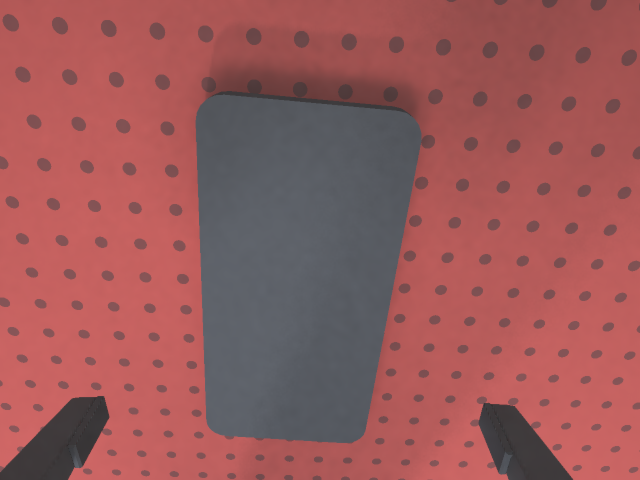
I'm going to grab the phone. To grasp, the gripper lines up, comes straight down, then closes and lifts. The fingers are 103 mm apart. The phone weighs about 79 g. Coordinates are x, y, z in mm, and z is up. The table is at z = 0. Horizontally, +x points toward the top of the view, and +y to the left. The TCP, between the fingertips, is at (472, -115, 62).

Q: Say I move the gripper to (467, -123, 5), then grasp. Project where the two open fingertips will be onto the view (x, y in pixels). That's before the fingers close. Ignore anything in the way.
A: (194, 302) and (451, 307)

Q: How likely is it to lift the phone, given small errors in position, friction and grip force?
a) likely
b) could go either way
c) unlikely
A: a
